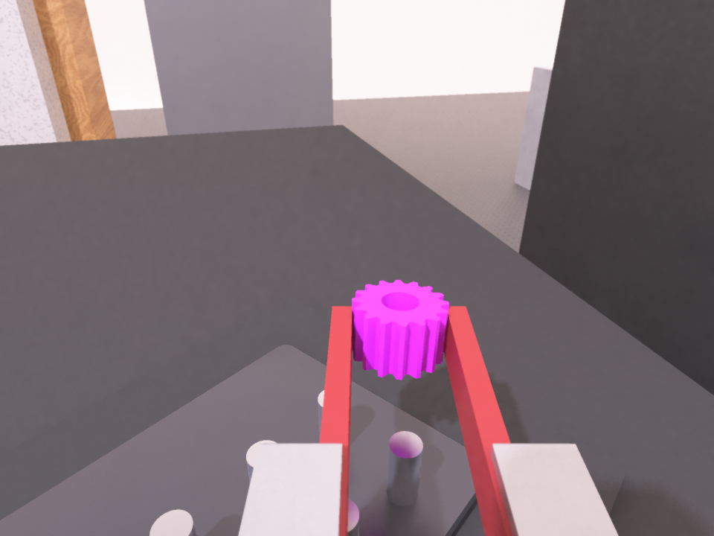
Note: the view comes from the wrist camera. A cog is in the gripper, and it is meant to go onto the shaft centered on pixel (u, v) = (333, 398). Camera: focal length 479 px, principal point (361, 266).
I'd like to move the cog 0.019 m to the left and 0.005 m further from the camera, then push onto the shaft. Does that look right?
No. Tilt the cog's top 4° nearer to the camera, pivoting on its leading end. Then make that move, and guide it straight on.

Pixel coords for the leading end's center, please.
(396, 350)

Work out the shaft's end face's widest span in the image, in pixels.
30 px

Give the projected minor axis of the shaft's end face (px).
22 px

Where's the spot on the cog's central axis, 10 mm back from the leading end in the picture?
(399, 321)

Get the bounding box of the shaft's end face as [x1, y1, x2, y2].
[317, 387, 348, 409]

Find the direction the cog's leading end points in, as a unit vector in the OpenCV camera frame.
[-0.03, 0.91, 0.41]

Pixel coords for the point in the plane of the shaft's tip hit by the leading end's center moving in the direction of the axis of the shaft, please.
(393, 411)

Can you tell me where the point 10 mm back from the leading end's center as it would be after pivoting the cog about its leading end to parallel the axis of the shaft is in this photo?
(398, 322)

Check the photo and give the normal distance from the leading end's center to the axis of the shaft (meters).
0.020 m
